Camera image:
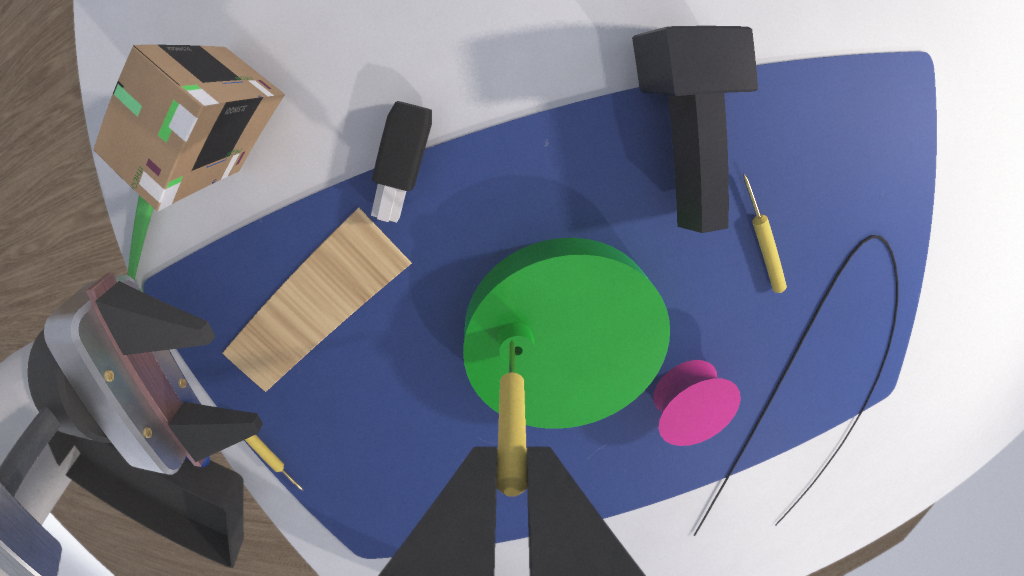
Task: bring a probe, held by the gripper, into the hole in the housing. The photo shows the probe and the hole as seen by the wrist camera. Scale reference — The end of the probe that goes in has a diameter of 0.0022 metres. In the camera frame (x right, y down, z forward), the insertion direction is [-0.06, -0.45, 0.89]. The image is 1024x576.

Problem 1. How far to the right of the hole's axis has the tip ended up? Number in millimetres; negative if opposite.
-1.6
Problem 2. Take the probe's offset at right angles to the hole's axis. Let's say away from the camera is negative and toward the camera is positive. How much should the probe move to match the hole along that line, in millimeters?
-8.0 mm
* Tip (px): [511, 339]
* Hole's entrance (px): [517, 350]
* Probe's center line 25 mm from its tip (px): [511, 378]
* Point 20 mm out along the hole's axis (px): [521, 380]
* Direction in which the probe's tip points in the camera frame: [0.00, -0.45, 0.89]
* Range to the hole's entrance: 18.2 cm
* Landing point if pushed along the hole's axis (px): [511, 335]
